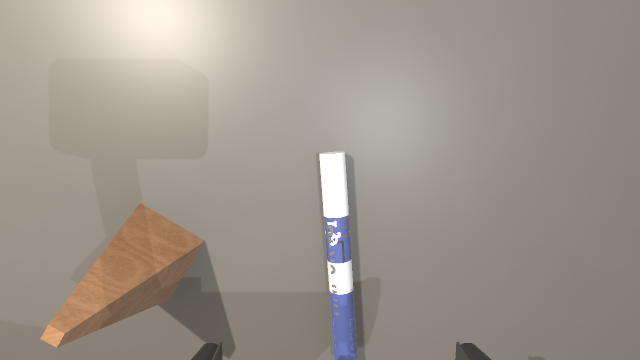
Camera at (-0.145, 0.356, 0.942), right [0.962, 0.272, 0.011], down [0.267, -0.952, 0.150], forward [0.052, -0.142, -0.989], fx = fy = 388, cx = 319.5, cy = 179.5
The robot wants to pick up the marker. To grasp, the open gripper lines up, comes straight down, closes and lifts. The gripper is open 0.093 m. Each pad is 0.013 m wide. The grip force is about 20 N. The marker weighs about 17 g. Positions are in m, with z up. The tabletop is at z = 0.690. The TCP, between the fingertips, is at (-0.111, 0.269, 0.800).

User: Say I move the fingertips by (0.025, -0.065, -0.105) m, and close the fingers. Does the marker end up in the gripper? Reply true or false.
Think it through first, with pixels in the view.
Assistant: Open fingertips: (271, 357) and (405, 357)
Their height above the table: 0.005 m
Way in: clear.
The fingers overlap it by 0.011 m from their tips.
Width at the pads: 0.015 m
Once gripped, the pads press on it head-on.
Weight: about 17 g
Center of mass: (339, 258), 0.070 m horizontally from the middle of where it's gripped
The pads can hold that.
Answer: true
